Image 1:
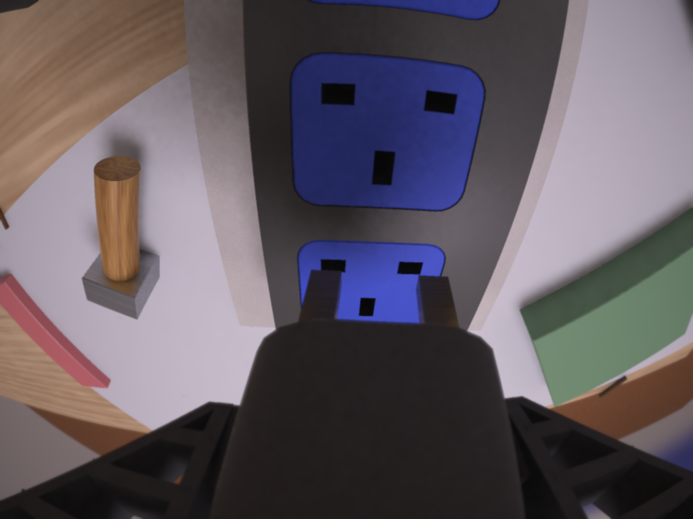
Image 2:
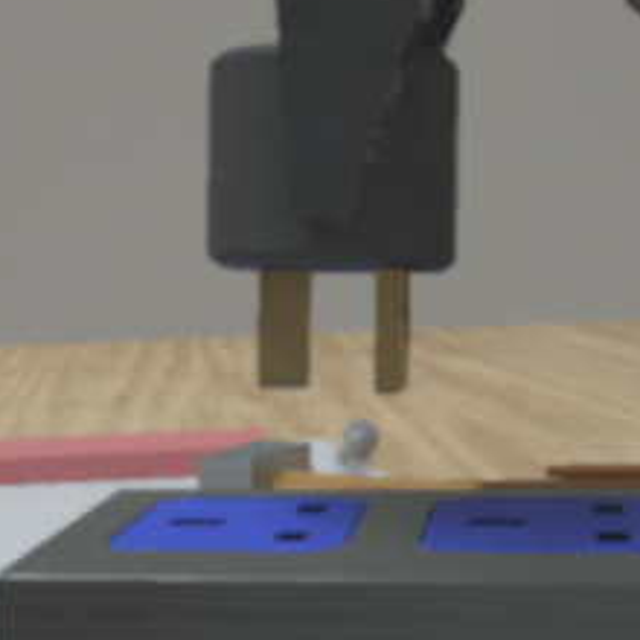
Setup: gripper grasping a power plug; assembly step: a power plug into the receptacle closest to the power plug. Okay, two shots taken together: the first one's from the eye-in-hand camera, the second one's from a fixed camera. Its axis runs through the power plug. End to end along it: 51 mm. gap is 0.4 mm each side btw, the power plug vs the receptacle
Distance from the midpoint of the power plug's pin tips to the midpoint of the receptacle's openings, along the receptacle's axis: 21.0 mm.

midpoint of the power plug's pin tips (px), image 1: [376, 310]
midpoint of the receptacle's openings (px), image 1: [369, 290]
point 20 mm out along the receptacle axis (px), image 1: [372, 344]
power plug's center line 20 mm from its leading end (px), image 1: [374, 386]
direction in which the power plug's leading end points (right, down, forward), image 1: [0.08, -0.61, 0.79]
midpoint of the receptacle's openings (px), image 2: [243, 522]
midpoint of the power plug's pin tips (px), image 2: [331, 389]
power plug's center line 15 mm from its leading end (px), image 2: [332, 293]
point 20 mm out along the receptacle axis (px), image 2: [238, 397]
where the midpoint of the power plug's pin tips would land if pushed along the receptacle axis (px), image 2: [335, 521]
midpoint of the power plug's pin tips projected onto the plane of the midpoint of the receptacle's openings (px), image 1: [371, 252]

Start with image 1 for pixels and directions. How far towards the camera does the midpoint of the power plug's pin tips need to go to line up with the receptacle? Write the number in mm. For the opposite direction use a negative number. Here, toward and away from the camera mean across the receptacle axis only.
-15

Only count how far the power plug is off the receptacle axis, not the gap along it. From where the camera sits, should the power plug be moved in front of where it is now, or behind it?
behind

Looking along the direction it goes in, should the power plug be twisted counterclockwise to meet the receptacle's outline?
No.

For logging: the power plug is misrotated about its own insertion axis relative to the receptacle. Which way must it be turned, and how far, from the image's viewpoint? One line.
clockwise 2 degrees

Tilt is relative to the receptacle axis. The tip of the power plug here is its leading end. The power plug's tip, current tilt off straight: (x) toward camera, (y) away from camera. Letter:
y

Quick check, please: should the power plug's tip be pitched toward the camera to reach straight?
Yes

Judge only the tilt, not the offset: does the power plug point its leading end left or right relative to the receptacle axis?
right

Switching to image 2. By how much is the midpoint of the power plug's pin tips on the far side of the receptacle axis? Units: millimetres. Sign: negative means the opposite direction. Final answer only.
-2

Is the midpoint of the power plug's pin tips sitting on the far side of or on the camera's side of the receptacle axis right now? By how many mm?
2 mm to the camera's side
